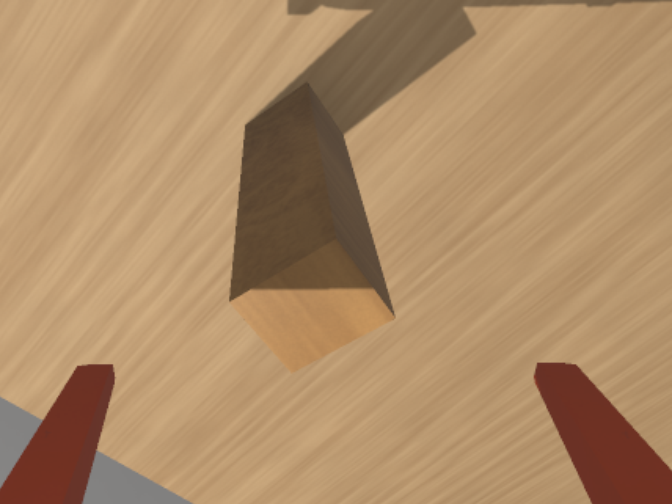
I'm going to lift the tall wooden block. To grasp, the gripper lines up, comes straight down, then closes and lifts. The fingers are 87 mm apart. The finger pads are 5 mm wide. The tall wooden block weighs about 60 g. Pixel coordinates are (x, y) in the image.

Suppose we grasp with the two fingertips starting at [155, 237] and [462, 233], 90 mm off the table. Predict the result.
It's held firmly, and lifts cleanly.
